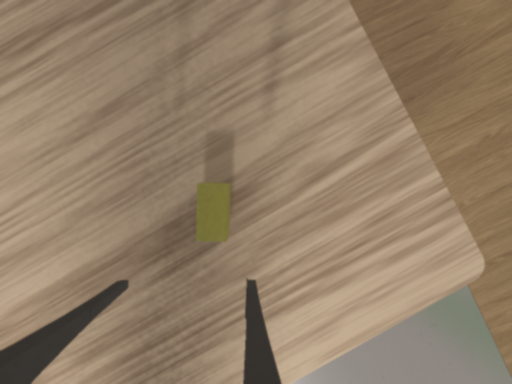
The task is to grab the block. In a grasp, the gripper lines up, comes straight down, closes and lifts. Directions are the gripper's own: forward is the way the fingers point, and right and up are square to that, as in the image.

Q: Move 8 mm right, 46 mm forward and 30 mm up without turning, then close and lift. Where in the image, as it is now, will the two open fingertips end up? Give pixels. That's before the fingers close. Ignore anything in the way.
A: (170, 214) and (259, 213)

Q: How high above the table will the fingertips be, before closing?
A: 20 mm

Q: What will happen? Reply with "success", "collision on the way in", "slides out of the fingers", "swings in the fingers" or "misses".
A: success
